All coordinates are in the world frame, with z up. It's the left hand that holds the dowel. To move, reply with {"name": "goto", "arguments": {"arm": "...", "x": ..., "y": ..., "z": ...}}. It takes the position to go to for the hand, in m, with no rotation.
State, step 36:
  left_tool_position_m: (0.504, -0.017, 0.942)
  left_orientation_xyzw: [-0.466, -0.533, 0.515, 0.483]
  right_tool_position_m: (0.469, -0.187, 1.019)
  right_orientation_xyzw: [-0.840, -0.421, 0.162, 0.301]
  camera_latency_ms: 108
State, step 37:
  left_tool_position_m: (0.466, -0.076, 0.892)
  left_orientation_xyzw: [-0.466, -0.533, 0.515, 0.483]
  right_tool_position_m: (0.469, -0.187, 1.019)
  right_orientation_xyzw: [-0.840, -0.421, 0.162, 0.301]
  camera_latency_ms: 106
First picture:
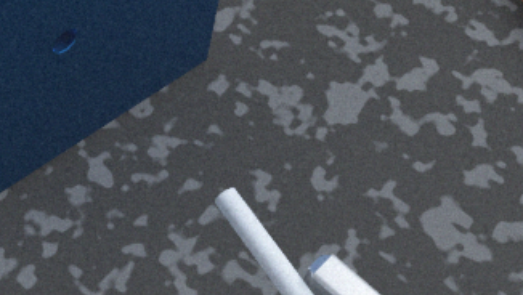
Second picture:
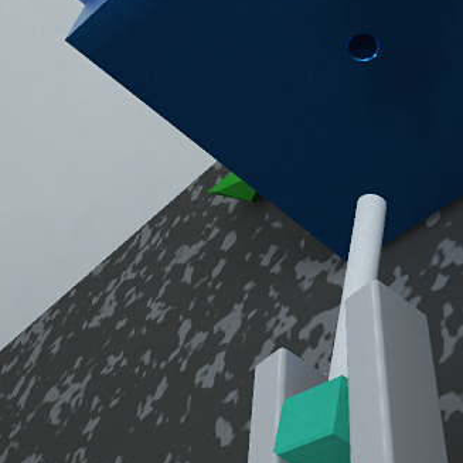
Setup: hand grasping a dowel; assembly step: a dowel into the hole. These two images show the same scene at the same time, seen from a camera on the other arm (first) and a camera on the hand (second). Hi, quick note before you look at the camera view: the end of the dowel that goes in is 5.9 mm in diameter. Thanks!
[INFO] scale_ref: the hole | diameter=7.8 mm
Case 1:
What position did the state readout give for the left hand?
(0.466, -0.076, 0.892)
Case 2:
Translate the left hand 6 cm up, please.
{"name": "goto", "arguments": {"arm": "left", "x": 0.466, "y": -0.076, "z": 0.952}}
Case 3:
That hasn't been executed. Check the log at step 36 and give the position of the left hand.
(0.504, -0.017, 0.942)
